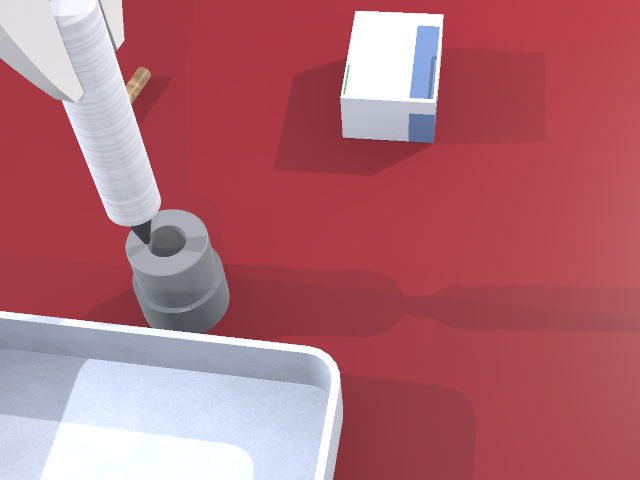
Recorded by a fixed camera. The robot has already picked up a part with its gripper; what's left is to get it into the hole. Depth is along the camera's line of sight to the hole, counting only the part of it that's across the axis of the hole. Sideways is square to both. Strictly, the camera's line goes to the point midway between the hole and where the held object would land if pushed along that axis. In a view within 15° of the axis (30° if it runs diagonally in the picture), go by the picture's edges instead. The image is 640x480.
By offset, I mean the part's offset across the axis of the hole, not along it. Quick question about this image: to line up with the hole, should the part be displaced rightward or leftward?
It should be displaced rightward.
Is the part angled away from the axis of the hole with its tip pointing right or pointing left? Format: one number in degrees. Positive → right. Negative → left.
0
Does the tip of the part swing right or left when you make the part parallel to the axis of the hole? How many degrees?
0°
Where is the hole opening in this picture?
(166, 241)
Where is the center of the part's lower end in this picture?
(146, 241)
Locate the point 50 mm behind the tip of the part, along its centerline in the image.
(108, 134)
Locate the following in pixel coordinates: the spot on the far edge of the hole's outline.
(161, 226)
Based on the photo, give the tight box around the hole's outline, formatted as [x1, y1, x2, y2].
[147, 225, 186, 257]
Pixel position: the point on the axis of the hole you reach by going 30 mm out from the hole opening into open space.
(146, 180)
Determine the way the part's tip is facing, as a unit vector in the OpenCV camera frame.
[0.06, 0.59, 0.80]
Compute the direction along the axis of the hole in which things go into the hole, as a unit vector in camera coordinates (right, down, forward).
[0.06, 0.59, 0.80]
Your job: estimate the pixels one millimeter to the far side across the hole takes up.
2.4
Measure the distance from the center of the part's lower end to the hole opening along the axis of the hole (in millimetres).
1 mm
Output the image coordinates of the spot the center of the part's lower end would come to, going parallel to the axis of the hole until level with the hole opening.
(147, 243)
